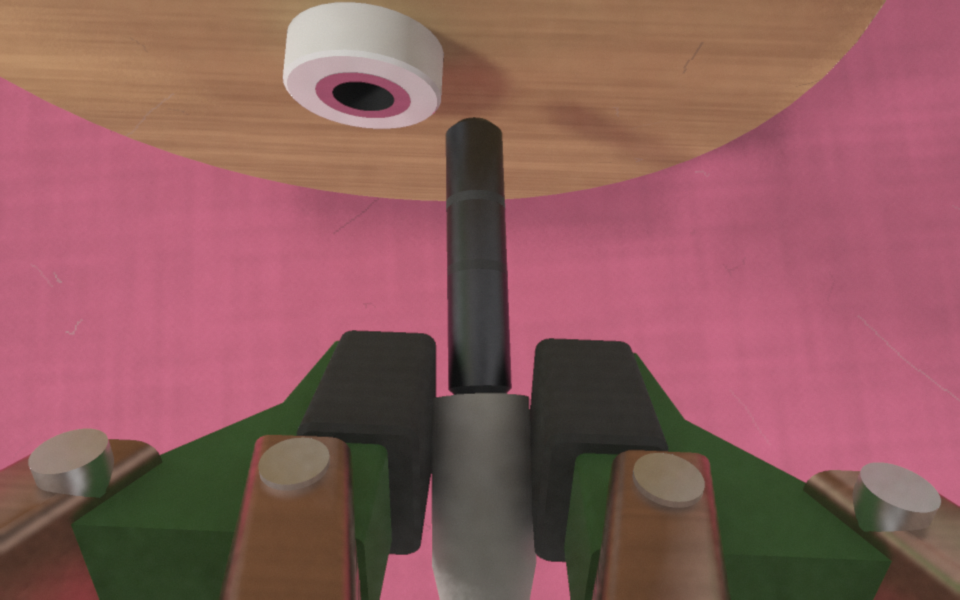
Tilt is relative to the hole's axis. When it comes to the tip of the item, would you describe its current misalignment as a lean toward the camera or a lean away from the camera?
Away

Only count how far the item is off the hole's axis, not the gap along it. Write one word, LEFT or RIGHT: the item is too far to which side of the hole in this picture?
RIGHT

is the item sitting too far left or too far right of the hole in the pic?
too far right

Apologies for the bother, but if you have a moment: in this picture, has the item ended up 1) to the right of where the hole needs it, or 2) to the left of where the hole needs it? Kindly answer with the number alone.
1

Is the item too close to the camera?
No.

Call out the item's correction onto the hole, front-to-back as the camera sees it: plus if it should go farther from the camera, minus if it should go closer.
-1.5 mm

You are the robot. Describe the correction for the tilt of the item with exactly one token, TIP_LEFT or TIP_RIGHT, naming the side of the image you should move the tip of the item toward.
TIP_RIGHT

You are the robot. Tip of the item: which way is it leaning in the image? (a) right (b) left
b

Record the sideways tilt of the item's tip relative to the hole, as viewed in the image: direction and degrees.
Left, 3°
